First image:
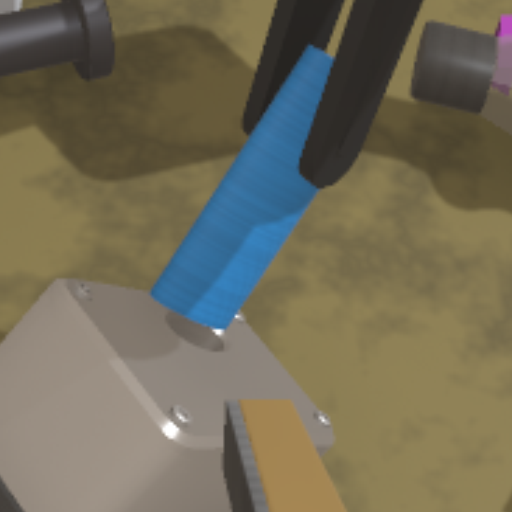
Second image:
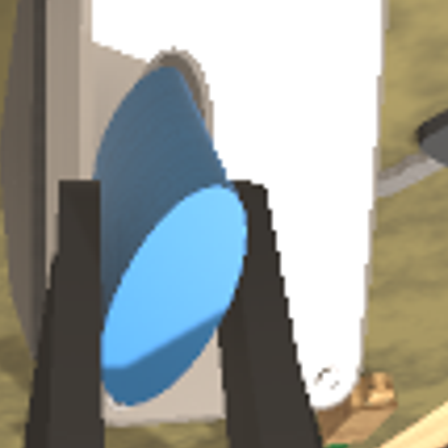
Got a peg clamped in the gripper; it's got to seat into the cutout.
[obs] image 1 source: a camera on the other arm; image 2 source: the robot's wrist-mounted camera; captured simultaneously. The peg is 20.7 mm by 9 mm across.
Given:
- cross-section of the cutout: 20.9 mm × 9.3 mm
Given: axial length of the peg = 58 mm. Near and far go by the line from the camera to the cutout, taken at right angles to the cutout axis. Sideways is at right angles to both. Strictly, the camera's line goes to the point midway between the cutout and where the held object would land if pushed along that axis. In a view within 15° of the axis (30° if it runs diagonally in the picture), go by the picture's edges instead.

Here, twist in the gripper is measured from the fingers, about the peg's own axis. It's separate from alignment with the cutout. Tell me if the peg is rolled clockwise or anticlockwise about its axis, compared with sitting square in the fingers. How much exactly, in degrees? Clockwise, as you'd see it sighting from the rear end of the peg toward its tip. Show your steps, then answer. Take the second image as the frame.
Across its tip, its midline runs from [107, 126] to [171, 155]
Square in the fingers, that would run from [104, 140] to [174, 141]
So it's rolled about 24° clockwise
=> 24° clockwise
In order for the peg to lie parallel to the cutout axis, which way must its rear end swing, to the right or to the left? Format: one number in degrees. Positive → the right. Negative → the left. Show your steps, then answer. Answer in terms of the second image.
Tip at [139, 141]
50 mm back along its center line: [166, 269]
If it were straight, that would be at [255, 262]
The difference has a component of 87.7 px to the left
At about 10.96 px/mm, that's 87.7 / 10.96 = 8.0 mm
Its rear end leans asin(8.0 / 50) = 9° that way, so its tip points to the right
=> 9
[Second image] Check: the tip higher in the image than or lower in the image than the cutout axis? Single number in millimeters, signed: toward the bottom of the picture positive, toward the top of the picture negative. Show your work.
Tip at [139, 141], cutout at [171, 135]
Gap along the axis ≈ 1.1 mm
Pushed straight in, it lands at [137, 139]
Its miss has a component of 2.5 px toward the bottom of the picture
Scale that way ≈ 7.68 px/mm
Offset = 2.5 / 7.68 = 0.3 mm
=> 0.3
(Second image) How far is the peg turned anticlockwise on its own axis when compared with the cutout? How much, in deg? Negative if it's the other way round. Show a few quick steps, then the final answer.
Across its tip, its midline runs from [107, 126] to [171, 155]
Matched to the cutout, that would run from [104, 140] to [174, 141]
So it's rolled about 24° clockwise
=> -24
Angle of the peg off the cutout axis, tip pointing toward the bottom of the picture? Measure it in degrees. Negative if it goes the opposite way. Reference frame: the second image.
0
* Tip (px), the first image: [188, 311]
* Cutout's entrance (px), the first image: [198, 331]
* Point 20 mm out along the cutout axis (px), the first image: [264, 259]
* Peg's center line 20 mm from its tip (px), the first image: [242, 228]
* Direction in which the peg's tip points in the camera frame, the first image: [-0.51, 0.81, 0.29]
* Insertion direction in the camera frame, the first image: [-0.61, 0.70, 0.36]
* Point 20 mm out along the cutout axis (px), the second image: [212, 173]
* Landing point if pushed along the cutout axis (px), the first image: [185, 315]
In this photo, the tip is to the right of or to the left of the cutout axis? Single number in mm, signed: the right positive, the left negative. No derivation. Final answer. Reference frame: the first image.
-4.2
